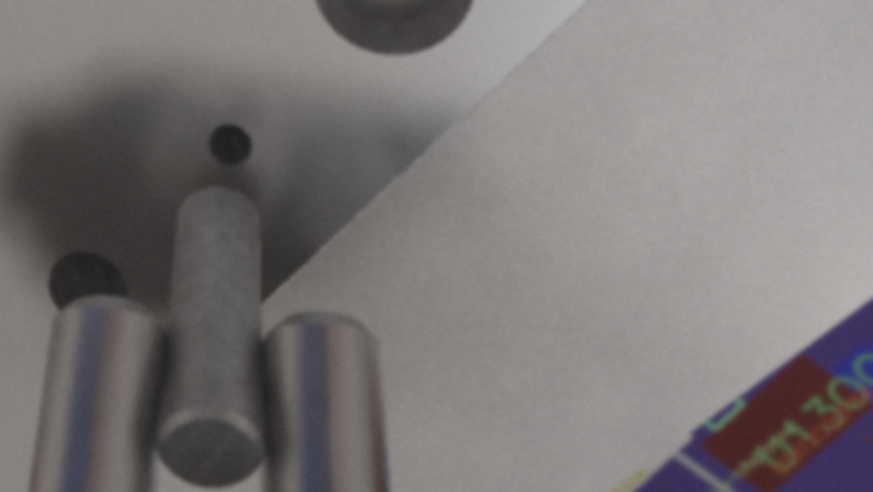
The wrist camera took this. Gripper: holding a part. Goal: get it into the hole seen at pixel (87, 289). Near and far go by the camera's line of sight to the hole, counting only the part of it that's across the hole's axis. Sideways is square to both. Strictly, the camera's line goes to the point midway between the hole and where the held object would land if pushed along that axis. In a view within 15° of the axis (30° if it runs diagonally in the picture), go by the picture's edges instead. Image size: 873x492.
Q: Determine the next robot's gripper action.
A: Swing the part's back end 10 degrees left and 6 degrees to the near side, pivoting on its tip. Shift the part 10.9 mm left and 17.7 mm to the far side. Then slide it straight in.

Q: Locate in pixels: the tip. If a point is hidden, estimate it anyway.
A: (218, 217)

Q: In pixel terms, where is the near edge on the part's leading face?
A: (231, 190)

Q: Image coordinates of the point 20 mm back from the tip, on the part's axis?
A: (213, 350)

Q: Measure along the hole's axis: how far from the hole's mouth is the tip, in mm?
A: 2.6 mm

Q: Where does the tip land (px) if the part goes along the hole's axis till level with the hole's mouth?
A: (222, 206)

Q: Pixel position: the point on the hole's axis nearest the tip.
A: (81, 301)
